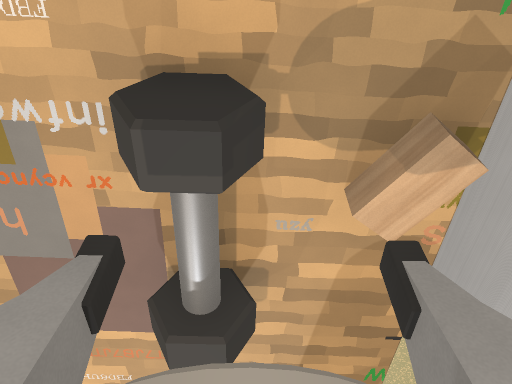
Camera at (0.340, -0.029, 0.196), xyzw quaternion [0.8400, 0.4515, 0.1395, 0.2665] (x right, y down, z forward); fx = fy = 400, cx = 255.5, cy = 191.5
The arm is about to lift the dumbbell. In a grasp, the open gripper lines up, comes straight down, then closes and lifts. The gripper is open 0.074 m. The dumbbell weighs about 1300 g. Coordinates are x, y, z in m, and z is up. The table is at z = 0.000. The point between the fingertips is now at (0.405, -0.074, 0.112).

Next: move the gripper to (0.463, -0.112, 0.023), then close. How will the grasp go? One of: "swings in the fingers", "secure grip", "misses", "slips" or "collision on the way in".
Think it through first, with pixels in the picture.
Open fingertips: (190, 230) and (320, 233)
Their height above the table: 0.023 m
Way in: a finger hits the dumbbell at (185, 257).
Answer: collision on the way in
